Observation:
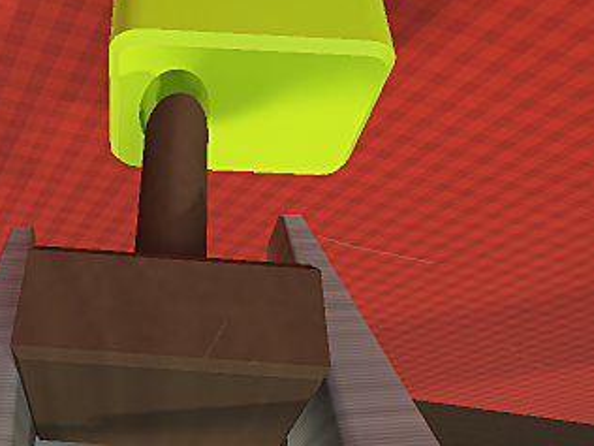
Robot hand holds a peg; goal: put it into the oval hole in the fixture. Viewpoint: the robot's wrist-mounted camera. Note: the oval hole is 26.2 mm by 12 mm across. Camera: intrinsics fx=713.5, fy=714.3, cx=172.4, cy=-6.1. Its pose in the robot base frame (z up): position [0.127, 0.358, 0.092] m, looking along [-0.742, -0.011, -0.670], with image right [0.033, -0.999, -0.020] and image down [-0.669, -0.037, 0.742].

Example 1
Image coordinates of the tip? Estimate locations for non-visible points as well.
(176, 138)
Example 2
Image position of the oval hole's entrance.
(174, 114)
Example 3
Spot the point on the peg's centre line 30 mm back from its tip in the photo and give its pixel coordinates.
(166, 333)
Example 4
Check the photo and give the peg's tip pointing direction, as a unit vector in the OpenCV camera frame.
[0.05, -0.70, 0.71]
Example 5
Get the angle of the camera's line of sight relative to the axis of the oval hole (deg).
57°
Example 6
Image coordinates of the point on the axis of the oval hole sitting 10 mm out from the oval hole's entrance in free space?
(173, 166)
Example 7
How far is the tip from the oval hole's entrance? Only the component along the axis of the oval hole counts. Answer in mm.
7 mm
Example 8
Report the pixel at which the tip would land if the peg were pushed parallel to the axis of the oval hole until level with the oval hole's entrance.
(176, 99)
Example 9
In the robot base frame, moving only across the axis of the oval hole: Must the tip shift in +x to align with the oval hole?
no
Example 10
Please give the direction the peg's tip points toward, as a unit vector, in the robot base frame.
[-0.05, -0.03, -1.00]
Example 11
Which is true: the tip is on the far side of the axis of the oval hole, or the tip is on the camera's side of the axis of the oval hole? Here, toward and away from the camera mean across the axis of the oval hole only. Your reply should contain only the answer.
camera's side
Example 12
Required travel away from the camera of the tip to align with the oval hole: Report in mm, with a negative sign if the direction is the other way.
4
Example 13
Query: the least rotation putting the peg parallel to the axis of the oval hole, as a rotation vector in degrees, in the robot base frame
[2, -3, 0]
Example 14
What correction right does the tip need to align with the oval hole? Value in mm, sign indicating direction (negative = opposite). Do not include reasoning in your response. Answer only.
0
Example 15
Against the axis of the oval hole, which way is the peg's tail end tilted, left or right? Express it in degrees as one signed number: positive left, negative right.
1
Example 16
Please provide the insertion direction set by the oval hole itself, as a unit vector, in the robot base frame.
[0.00, 0.00, -1.00]
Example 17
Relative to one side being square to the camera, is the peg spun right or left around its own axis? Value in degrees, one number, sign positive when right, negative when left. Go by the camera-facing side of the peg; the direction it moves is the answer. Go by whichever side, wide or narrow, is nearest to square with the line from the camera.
2
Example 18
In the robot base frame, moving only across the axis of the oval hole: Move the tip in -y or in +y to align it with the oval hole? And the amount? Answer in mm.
0 mm
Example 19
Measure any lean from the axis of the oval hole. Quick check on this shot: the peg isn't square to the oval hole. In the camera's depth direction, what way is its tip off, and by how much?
Away from the camera, 3°
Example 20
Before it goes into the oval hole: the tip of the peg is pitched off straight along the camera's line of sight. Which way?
Away from the lens
